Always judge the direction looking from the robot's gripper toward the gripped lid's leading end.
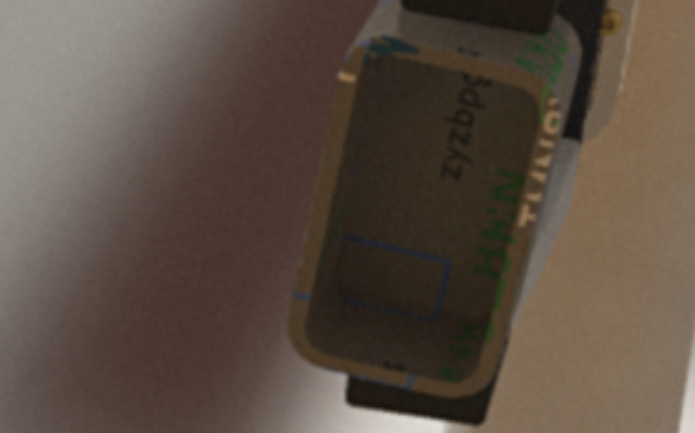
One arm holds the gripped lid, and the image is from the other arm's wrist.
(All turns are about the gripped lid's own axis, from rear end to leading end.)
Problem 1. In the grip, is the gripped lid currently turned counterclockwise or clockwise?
counterclockwise
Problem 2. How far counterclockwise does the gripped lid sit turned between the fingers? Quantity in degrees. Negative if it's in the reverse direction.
4
